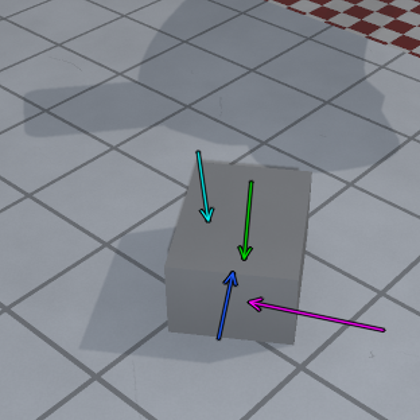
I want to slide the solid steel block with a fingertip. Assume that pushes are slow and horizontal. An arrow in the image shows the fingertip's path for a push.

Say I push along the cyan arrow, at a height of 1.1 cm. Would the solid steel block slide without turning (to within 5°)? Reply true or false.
false
